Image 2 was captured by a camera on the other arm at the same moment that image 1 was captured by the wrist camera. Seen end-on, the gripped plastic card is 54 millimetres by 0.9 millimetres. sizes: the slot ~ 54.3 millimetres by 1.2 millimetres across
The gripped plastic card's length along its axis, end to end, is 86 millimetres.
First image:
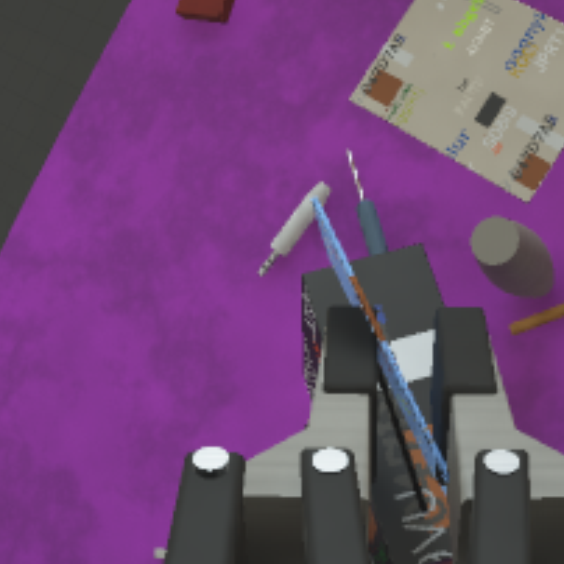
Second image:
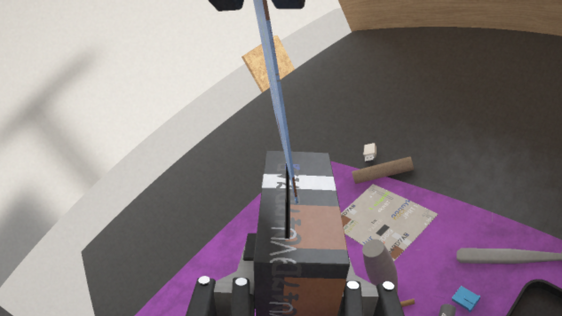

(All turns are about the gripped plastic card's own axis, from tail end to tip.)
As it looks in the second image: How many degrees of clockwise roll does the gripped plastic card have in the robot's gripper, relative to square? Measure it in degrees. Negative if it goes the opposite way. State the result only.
-26
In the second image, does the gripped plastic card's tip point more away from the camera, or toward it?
Away
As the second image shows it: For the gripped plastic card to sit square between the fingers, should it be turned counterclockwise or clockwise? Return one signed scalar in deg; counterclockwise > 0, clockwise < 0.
-26
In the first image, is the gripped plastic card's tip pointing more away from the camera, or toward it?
Away
